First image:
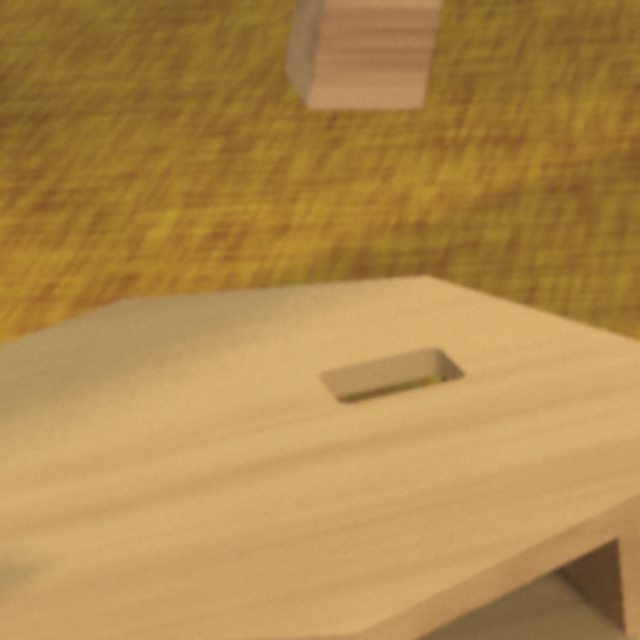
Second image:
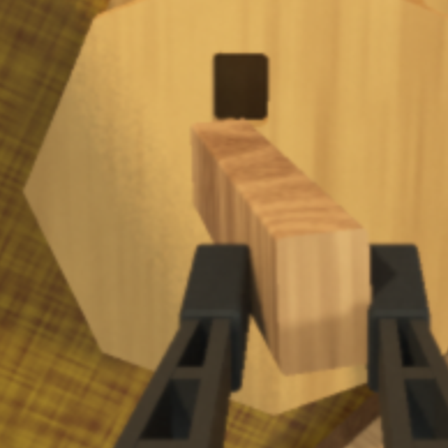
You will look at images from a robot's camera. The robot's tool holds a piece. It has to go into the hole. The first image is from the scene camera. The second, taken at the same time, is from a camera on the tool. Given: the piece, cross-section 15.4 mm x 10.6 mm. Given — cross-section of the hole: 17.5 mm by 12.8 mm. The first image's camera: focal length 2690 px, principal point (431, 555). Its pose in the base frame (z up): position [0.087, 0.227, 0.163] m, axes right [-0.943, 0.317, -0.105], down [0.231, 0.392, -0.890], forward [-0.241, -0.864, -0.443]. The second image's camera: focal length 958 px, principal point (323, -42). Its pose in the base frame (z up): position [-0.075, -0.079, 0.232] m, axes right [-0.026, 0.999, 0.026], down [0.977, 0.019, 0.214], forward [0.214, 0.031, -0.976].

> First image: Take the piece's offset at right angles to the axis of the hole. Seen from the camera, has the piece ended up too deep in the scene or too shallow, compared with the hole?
Too deep

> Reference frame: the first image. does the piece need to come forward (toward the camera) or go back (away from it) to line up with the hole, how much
forward, 1 mm

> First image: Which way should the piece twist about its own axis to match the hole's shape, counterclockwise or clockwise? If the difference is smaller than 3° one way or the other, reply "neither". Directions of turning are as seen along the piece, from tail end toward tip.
neither

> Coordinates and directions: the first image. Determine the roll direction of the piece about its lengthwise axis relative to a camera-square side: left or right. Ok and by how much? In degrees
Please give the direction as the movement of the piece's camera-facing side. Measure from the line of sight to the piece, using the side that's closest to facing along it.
23° right

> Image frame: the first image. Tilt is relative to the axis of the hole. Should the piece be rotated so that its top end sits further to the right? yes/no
no

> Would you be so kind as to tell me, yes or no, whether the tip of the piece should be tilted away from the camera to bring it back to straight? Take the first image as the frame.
No
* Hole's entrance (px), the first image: (391, 375)
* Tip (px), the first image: (353, 88)
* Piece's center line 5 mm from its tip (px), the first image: (359, 52)
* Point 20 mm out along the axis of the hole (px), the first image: (373, 232)
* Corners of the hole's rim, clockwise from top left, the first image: (314, 373), (438, 345), (469, 377), (342, 406)
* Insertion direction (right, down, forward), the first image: [0.11, 0.89, 0.44]
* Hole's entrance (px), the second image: (240, 89)
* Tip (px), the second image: (220, 162)
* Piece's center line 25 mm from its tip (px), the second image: (244, 195)
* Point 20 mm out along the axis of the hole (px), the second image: (234, 123)
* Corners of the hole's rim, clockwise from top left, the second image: (211, 52), (269, 53), (268, 126), (211, 126)
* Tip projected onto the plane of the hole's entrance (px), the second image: (233, 89)
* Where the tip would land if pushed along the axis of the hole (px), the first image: (387, 371)
